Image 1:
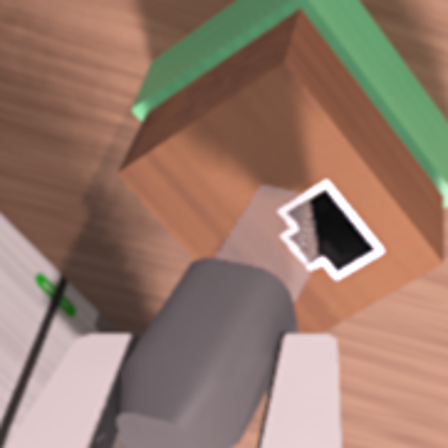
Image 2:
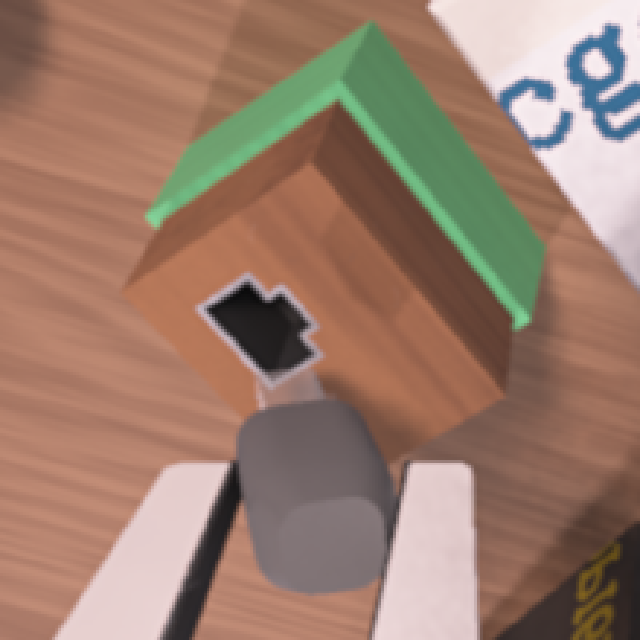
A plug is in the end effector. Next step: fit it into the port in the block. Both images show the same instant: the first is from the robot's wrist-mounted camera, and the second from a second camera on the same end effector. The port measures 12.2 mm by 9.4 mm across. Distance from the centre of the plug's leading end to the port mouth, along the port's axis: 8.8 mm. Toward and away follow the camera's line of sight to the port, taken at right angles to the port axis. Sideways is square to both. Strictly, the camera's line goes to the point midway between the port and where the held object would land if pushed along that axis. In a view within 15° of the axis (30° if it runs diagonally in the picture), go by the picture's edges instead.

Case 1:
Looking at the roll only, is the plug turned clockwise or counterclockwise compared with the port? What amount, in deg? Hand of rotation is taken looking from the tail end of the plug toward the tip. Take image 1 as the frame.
clockwise, 34°

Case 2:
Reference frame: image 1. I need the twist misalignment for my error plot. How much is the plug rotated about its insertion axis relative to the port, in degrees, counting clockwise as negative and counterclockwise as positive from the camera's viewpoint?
-34°

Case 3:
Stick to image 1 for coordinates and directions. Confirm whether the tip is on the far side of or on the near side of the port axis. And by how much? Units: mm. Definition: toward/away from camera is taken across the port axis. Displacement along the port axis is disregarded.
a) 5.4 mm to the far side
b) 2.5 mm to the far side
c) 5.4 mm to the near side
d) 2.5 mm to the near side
c

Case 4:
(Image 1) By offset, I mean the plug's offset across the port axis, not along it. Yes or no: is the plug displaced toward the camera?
Yes

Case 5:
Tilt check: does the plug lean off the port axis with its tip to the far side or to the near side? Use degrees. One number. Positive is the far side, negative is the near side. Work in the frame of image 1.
-17

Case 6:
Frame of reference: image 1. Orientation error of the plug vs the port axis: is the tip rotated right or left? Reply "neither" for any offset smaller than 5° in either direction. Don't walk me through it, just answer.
right

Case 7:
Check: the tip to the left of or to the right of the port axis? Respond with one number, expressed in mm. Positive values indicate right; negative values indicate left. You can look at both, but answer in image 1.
-5.6

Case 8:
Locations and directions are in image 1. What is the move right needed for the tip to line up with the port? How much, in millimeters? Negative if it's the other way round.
+5.6
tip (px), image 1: (291, 221)
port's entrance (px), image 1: (331, 231)
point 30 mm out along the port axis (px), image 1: (311, 354)
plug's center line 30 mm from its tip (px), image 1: (192, 387)
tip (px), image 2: (289, 417)
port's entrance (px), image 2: (260, 332)
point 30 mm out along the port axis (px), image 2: (203, 475)
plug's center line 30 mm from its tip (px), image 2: (322, 512)
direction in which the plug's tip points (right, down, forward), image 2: [-0.30, -0.35, 0.89]
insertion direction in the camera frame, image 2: [0.00, -0.57, 0.82]
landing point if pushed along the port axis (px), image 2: (302, 378)
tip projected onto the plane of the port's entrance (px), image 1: (298, 190)

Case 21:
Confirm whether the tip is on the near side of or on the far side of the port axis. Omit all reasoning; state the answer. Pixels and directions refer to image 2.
far side

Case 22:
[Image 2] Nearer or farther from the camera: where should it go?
nearer
